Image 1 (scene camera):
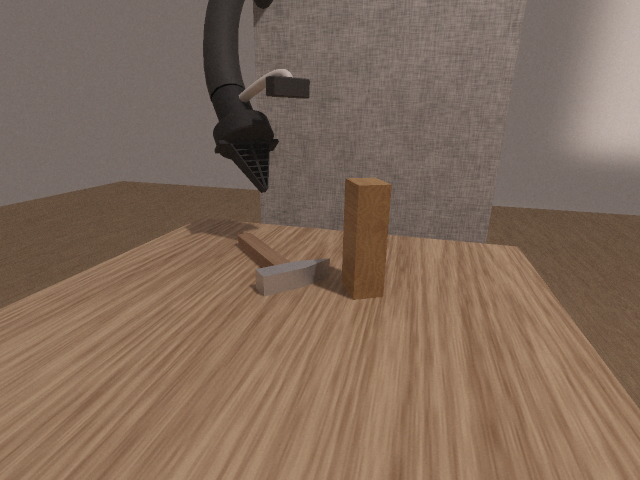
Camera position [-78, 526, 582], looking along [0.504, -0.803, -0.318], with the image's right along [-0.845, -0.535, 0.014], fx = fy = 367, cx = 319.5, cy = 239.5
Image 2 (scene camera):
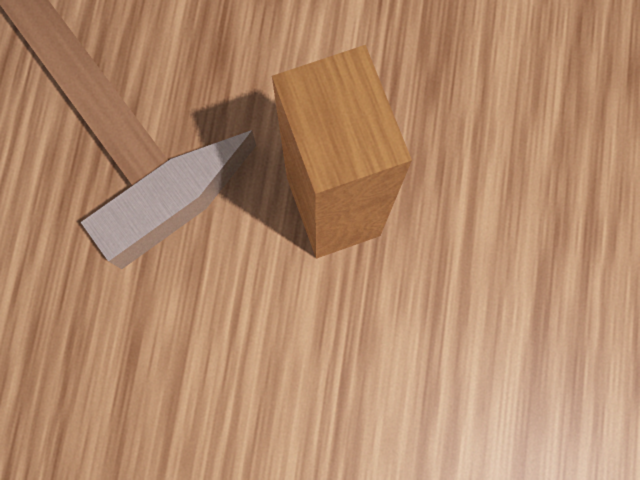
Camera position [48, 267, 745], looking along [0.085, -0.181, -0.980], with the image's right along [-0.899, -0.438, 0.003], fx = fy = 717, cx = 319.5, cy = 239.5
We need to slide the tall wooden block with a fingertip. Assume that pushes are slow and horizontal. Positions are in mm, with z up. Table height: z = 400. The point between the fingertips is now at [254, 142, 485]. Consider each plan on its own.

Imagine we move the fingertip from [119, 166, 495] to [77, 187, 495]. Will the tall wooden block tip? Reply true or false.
true

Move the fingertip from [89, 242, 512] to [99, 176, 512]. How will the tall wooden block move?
It starts to tip over.
